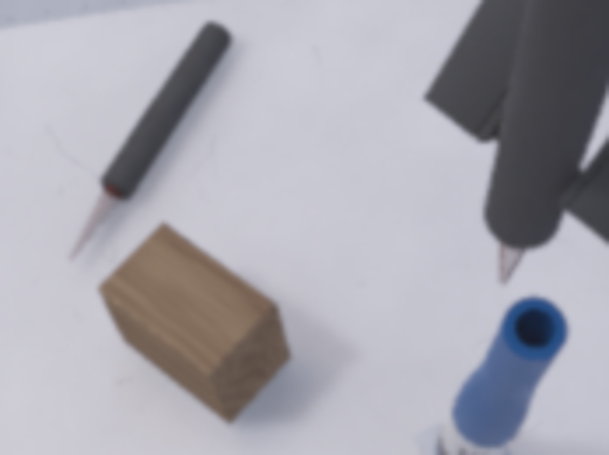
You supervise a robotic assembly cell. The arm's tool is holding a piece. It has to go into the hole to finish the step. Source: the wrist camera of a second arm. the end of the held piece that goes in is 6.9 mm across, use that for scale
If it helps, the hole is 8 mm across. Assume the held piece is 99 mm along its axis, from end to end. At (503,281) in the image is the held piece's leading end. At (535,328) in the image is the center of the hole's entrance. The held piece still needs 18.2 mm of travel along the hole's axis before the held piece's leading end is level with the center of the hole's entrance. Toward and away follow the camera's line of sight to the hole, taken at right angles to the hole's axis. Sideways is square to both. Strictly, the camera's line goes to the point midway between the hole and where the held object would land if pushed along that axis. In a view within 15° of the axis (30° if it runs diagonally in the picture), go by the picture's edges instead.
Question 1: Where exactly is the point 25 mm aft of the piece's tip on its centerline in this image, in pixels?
(519,224)
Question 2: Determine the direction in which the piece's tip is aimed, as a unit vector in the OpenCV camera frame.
[-0.06, 0.38, 0.92]
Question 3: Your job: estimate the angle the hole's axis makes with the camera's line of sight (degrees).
20
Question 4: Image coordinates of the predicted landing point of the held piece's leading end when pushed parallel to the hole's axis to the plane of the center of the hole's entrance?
(489,313)
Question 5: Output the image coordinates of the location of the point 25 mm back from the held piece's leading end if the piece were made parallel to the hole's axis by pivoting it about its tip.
(525,227)
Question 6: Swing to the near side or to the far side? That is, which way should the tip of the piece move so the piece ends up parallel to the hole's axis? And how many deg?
0 deg
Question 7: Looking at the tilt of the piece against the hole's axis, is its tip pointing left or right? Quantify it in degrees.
2 deg right
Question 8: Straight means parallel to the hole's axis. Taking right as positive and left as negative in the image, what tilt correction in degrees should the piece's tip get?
-2°
